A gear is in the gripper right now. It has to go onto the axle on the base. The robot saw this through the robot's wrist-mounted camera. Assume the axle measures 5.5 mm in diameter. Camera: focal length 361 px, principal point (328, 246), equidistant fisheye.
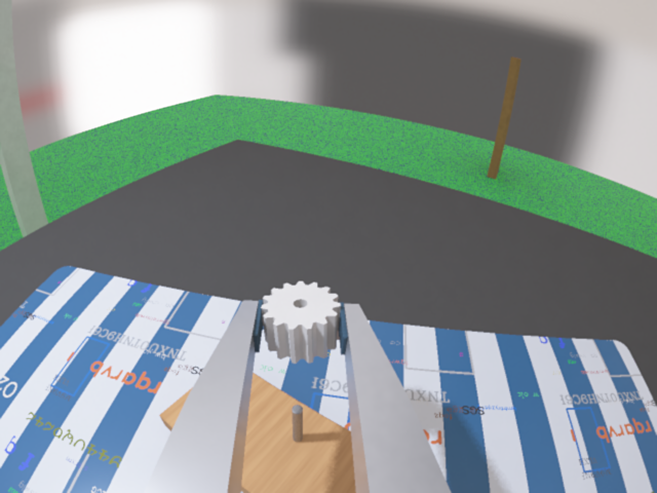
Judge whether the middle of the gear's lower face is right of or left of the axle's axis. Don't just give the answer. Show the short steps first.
Lower end at (302, 337), axle at (297, 408)
Gap along the axis ≈ 36.8 mm
Pushed straight on, it lands at (301, 384)
Its miss has a component of 4.0 px right
Scale that way ≈ 1.98 px/mm
Offset = 4.0 / 1.98 = 2.0 mm
Final answer: right
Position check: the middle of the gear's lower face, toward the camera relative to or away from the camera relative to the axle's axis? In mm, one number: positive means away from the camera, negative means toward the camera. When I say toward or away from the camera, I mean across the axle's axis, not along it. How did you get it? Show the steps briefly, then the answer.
Lower end at (302, 337), axle at (297, 408)
Gap along the axis ≈ 36.8 mm
Pushed straight on, it lands at (301, 384)
Its miss has a component of 24.6 px away from the camera
Scale that way ≈ 1.61 px/mm
Offset = 24.6 / 1.61 = 15.3 mm
Final answer: 15.3
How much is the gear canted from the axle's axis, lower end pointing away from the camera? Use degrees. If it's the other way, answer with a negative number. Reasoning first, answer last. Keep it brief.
Lower end at (302, 337)
10 mm back along its center line: (301, 319)
If it were straight, that would be at (302, 321)
The difference has a component of 1.4 px away from the camera
At about 1.62 px/mm, that's 1.4 / 1.62 = 0.9 mm
Its top leans asin(0.9 / 10) = 5° that way, so its lower end points toward the camera
Final answer: -5
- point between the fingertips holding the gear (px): (301, 310)
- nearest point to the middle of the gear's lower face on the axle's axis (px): (297, 363)
